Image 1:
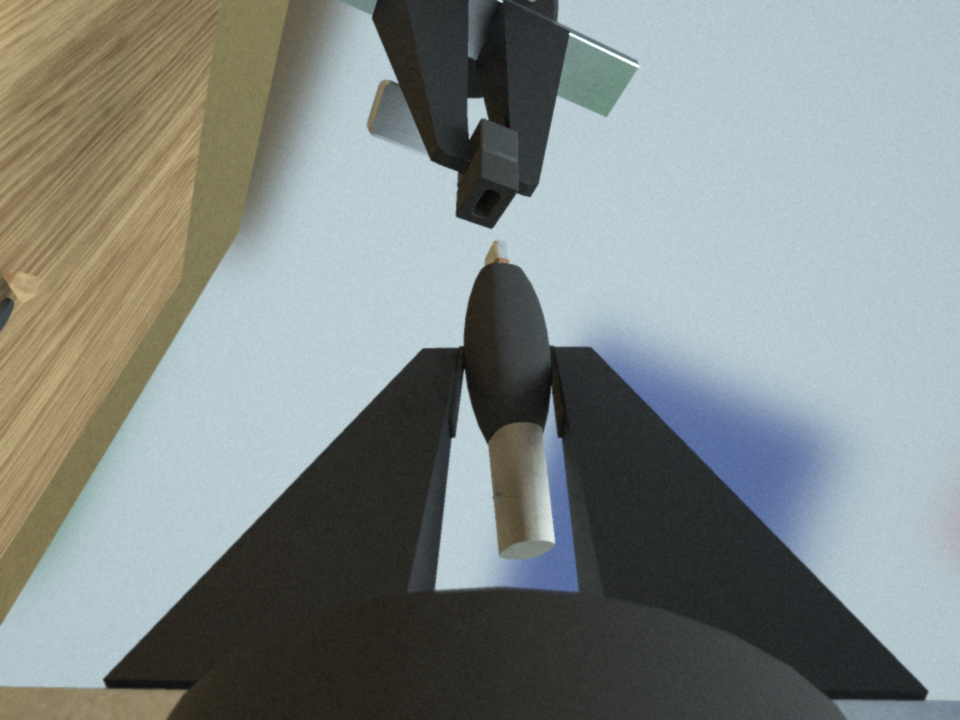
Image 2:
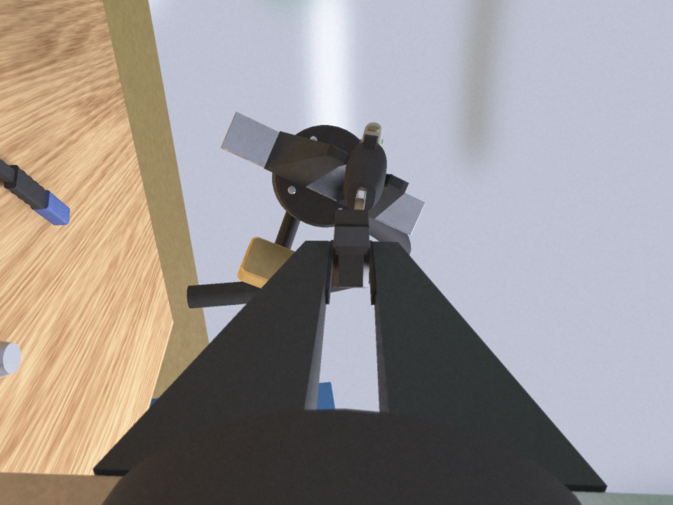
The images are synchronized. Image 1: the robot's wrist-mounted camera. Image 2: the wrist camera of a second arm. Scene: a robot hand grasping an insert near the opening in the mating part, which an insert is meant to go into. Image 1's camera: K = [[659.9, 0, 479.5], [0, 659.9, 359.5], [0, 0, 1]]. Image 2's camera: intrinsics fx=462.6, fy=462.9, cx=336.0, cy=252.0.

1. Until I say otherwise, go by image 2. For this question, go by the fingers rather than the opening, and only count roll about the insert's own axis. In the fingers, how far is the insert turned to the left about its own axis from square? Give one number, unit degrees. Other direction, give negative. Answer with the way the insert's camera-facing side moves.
+21
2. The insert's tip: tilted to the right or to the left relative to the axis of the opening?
Left
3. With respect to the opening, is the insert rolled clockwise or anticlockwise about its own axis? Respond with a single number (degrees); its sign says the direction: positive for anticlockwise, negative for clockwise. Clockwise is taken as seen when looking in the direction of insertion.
+6
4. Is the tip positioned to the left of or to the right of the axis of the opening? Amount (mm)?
3 mm right
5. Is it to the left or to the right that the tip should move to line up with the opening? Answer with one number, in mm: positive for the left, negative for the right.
+3
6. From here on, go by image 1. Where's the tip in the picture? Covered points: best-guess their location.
[495, 251]
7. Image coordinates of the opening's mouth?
[486, 204]
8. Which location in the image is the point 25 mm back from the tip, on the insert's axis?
[504, 336]
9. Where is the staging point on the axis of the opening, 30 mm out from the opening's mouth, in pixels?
[484, 295]
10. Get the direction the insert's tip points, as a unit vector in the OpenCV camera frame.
[-0.07, -0.86, 0.51]
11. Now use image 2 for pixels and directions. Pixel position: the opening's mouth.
[351, 229]
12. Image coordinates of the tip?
[359, 207]
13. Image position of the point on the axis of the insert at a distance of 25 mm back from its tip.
[364, 178]
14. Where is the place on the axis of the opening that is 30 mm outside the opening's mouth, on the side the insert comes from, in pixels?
[352, 188]
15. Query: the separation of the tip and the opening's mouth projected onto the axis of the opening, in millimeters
16
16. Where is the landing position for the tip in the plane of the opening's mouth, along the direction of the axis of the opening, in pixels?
[359, 230]
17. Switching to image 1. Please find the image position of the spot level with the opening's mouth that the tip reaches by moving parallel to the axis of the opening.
[495, 206]
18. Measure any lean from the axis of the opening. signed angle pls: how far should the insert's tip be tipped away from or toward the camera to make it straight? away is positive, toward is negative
+2°
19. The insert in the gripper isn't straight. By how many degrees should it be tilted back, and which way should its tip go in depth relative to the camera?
2°, tip away from the camera
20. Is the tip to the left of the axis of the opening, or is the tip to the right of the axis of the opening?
Right
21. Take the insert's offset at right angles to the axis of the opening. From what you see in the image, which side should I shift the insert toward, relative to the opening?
The left
